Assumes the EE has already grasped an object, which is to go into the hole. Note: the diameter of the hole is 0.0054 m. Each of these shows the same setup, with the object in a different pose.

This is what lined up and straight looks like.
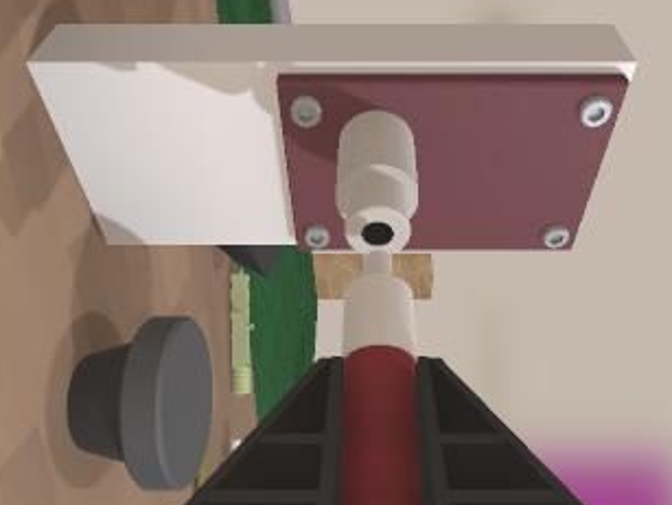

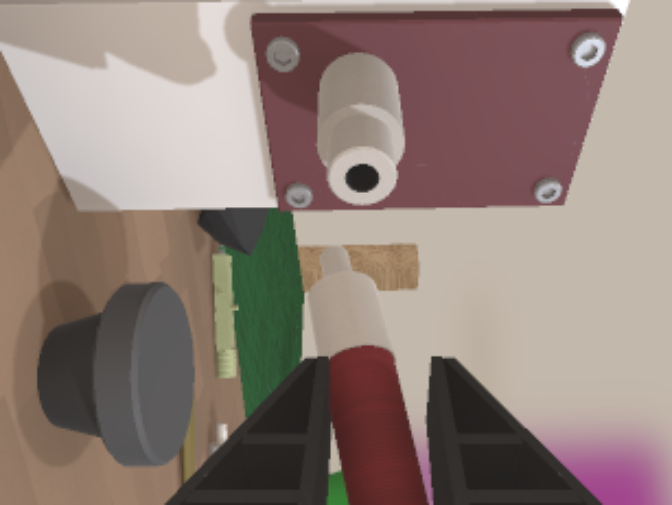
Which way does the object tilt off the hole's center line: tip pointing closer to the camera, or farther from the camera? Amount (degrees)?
Closer, 2.7 degrees
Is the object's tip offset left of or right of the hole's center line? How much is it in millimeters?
Left, 5 mm
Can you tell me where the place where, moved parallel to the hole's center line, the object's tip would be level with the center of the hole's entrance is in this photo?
(334, 219)

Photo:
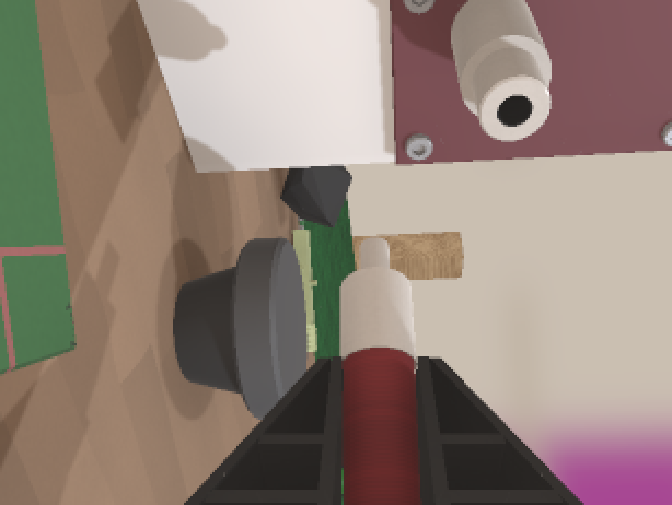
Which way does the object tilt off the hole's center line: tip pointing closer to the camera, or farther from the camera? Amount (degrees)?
Closer, 6.1 degrees
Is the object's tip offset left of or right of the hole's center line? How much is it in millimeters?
Left, 26 mm
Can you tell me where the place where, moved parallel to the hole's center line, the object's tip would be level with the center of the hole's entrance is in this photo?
(373, 185)

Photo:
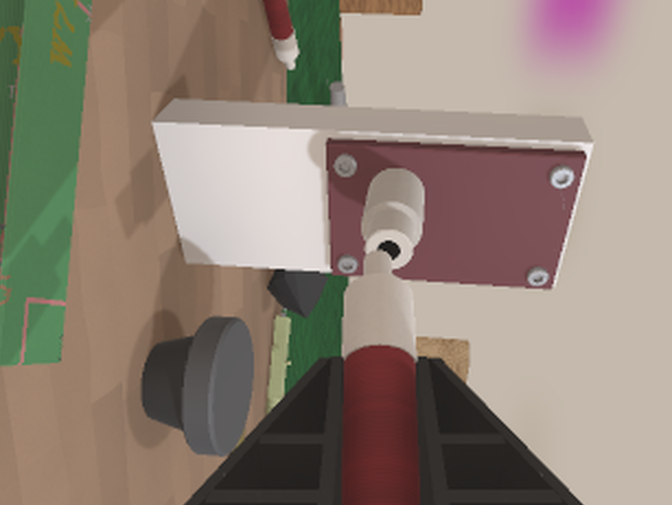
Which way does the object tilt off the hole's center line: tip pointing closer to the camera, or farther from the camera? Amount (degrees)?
Closer, 7.8 degrees
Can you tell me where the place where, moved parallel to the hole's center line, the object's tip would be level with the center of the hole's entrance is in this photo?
(392, 165)

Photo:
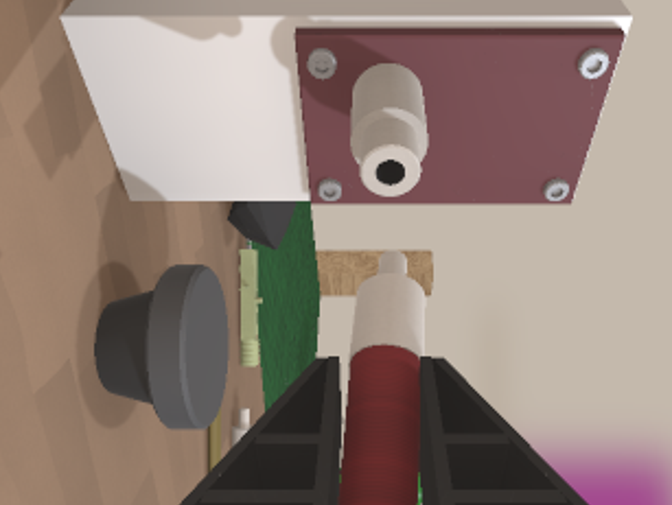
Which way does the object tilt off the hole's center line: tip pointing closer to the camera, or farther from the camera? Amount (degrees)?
Farther, 0.2 degrees
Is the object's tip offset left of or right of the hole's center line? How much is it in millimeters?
0 mm
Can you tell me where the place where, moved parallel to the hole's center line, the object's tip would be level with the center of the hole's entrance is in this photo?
(390, 184)

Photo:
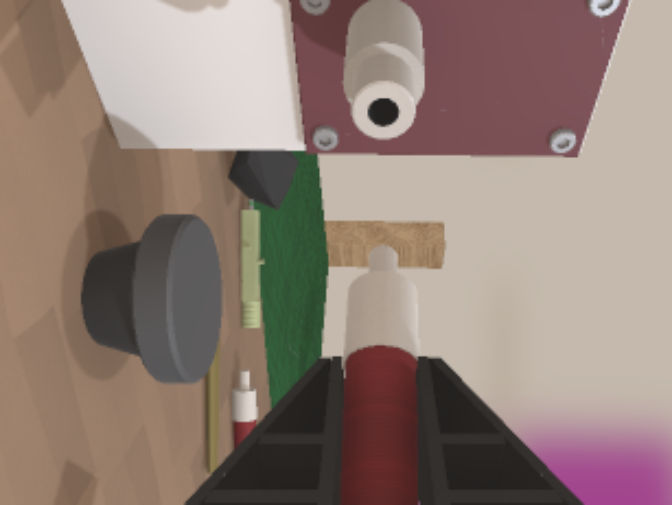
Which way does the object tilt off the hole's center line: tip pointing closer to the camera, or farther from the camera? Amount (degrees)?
0.0 degrees
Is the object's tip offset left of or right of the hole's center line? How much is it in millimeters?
0 mm
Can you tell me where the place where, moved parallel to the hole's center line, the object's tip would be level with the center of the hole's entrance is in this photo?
(384, 162)

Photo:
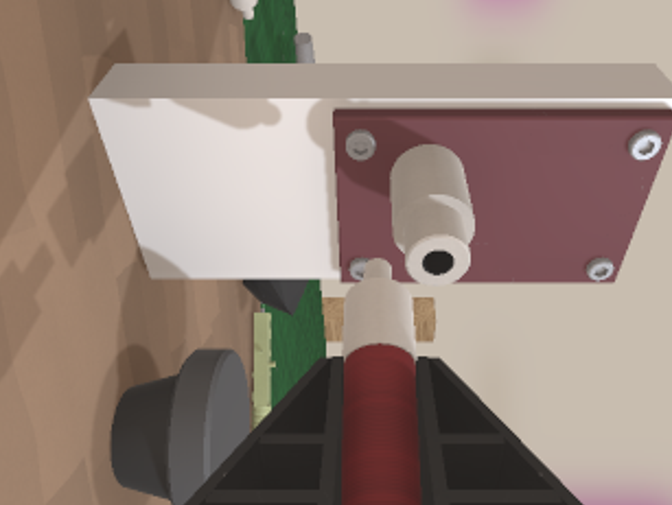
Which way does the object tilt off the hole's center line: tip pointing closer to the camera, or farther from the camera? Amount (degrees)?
0.0 degrees
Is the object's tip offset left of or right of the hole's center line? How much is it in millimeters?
Left, 11 mm
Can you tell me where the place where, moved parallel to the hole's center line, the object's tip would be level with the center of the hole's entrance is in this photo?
(377, 257)

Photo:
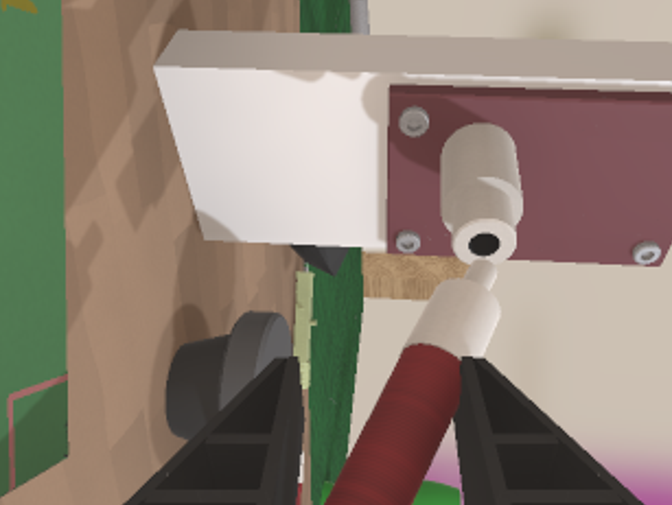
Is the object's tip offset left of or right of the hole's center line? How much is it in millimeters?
0 mm
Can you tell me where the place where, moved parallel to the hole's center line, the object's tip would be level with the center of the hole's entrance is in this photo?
(481, 230)
